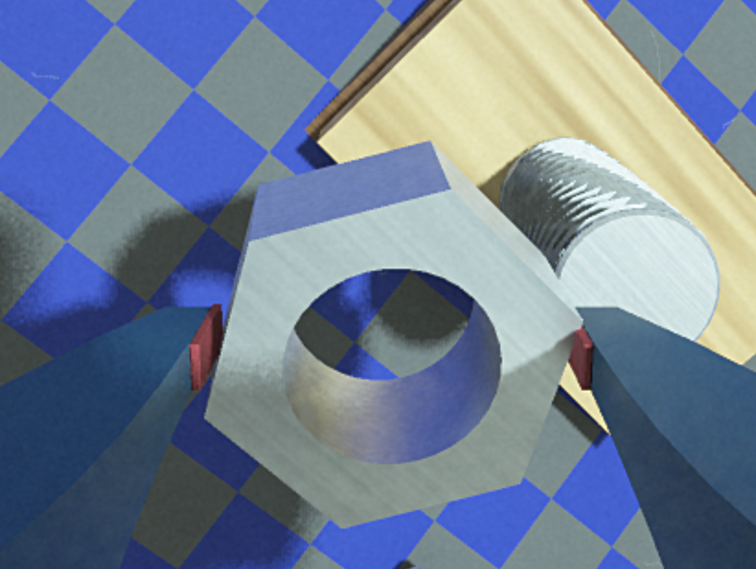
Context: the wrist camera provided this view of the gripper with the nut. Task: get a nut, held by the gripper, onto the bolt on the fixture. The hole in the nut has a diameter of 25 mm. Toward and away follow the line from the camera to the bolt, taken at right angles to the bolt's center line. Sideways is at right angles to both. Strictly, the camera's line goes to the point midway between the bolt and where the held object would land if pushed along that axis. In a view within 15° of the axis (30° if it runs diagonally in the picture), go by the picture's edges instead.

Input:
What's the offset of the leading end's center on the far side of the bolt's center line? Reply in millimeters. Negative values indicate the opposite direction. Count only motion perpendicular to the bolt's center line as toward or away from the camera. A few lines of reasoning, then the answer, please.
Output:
Leading end at [381, 297], bolt at [637, 292]
Gap along the axis ≈ 2.3 mm
Pushed straight on, it lands at [381, 291]
Its miss has a component of 98.7 px closer to the camera
Scale that way ≈ 6.97 px/mm
Offset = 98.7 / 6.97 = 14.2 mm
=> -14.2

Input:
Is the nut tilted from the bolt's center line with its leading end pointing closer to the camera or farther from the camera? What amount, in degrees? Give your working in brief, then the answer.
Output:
Leading end at [381, 297]
20 mm back along its center line: [392, 368]
If it were straight, that would be at [383, 354]
The difference has a component of 16.4 px farther from the camera
At about 8.26 px/mm, that's 16.4 / 8.26 = 2.0 mm
Its rear end leans asin(2.0 / 20) = 6° that way, so its leading end points closer to the camera
=> 6 degrees closer

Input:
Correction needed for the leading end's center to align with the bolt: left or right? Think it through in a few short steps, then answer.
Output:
Leading end at [381, 297], bolt at [637, 292]
Gap along the axis ≈ 2.3 mm
Pushed straight on, it lands at [381, 291]
Its miss has a component of 235.7 px left
Scale that way ≈ 7.43 px/mm
Offset = 235.7 / 7.43 = 31.7 mm
=> Right

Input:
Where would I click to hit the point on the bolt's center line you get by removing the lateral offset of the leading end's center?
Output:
[641, 298]
